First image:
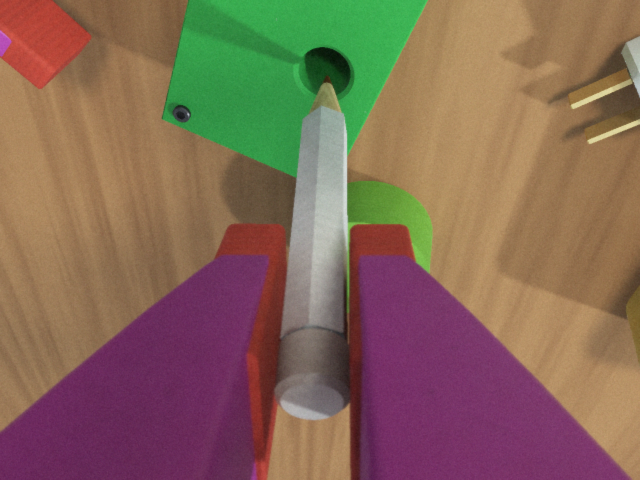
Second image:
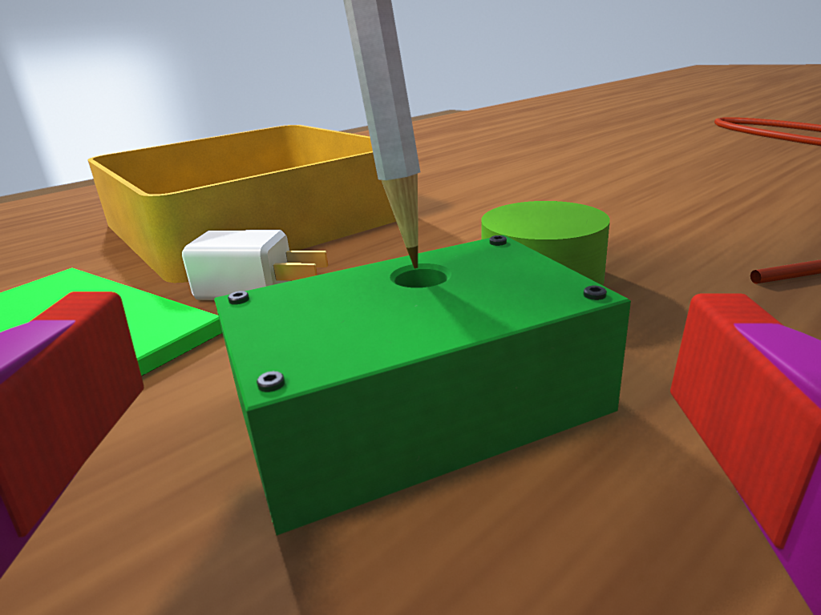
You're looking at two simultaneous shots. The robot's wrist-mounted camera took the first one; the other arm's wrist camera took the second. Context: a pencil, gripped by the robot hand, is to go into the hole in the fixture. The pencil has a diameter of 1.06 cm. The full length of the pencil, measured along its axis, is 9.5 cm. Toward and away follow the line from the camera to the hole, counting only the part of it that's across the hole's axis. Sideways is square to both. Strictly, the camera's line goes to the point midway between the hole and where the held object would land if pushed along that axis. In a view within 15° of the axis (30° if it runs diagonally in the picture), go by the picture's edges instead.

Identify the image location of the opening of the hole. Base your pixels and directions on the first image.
(323, 74)

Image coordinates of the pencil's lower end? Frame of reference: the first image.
(327, 77)

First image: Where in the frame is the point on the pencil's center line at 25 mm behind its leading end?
(324, 129)

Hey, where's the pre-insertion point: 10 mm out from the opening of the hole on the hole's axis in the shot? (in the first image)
(315, 93)

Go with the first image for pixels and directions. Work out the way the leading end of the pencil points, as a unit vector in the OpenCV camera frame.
[0.02, -0.67, 0.75]

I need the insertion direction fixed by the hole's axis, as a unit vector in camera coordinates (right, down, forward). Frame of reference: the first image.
[0.18, -0.65, 0.73]

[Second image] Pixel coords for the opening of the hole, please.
(420, 275)

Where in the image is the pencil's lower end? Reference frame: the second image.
(416, 267)

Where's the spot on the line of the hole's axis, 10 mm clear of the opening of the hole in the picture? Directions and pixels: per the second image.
(418, 238)

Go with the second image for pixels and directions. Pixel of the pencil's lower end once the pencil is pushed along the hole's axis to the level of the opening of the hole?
(416, 274)

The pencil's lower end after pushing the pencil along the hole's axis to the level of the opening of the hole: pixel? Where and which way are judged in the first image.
(328, 74)

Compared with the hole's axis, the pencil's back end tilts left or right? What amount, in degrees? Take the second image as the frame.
6° left

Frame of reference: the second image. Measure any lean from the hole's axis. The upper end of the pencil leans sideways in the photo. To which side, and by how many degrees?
Left, 6°

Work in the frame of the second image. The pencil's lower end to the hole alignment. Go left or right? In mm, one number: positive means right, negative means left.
+1.1

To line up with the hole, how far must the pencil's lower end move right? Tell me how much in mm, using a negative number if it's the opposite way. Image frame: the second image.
+1.1

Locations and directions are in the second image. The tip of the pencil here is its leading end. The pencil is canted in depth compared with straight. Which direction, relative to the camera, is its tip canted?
Toward the camera

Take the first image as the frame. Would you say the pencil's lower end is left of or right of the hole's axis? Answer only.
Right

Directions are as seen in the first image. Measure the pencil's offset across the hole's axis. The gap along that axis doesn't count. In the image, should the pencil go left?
Yes

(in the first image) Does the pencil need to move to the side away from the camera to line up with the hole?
Yes

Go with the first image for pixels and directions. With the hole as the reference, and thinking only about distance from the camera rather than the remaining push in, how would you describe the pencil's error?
Closer to the camera than the target
